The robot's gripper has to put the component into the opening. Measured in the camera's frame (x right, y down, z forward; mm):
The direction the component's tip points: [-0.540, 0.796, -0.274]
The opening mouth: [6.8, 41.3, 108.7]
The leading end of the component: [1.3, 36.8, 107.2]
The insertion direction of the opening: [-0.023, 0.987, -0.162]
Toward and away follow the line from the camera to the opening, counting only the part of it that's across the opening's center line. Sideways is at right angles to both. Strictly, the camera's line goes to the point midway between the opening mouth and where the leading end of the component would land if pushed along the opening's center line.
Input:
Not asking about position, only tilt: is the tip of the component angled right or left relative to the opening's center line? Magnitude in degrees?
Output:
Left, 31°
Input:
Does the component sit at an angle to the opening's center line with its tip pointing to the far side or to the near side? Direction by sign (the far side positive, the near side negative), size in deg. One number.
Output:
-11
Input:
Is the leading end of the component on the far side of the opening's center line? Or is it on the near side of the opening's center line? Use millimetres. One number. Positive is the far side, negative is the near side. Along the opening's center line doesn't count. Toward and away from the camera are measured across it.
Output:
-2.5
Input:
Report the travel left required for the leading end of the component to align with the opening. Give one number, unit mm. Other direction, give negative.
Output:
-5.5
